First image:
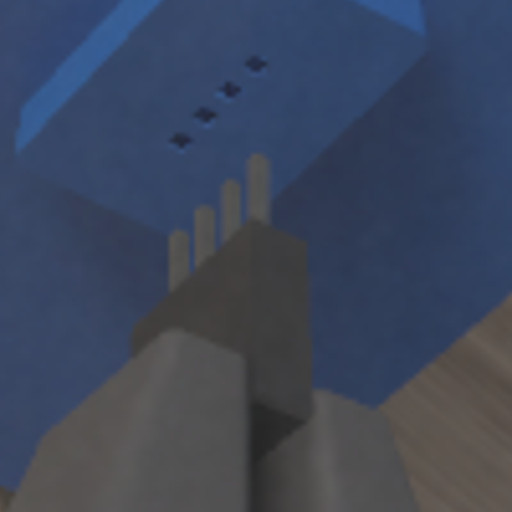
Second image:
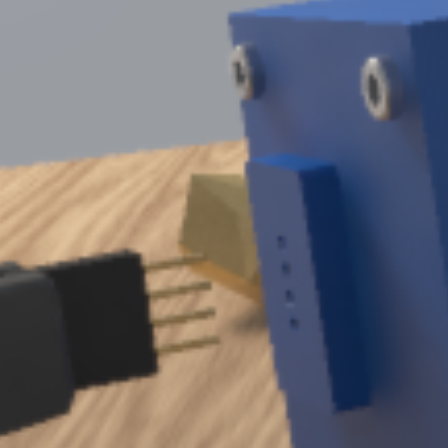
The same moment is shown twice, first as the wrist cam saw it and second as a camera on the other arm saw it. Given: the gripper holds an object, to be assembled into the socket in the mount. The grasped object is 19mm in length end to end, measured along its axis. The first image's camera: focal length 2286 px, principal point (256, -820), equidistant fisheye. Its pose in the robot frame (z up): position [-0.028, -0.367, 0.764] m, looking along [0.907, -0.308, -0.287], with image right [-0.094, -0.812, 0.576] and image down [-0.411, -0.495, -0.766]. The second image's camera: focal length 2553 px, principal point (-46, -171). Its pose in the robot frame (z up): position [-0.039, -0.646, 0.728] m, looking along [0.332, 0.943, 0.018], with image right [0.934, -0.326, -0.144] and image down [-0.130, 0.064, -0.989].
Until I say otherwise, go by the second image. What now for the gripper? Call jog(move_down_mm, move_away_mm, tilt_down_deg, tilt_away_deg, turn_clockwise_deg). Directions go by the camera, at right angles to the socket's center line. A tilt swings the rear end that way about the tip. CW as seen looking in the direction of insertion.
jog(0.0, 0.0, 0, 0, 0)
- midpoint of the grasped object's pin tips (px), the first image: (218, 197)
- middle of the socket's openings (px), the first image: (217, 105)
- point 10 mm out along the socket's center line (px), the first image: (217, 229)
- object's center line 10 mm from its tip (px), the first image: (217, 332)
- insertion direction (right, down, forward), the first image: [-0.01, -0.36, 0.93]
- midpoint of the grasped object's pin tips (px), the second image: (211, 298)
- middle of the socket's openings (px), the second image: (287, 283)
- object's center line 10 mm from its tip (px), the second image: (108, 318)
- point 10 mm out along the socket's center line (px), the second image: (186, 303)
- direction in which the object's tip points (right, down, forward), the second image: [0.96, -0.14, 0.24]
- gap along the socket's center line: 8 mm
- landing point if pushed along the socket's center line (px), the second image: (287, 283)
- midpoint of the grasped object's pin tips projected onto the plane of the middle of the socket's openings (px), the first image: (218, 105)
